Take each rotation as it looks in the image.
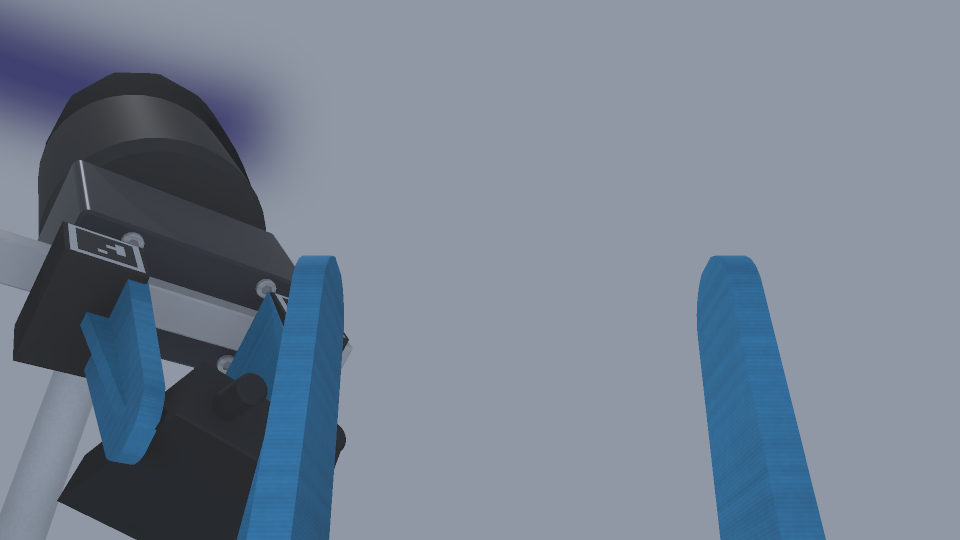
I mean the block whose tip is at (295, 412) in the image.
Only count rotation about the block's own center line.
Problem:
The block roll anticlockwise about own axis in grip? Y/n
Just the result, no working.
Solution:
No
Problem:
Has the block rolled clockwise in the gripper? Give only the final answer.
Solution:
Yes
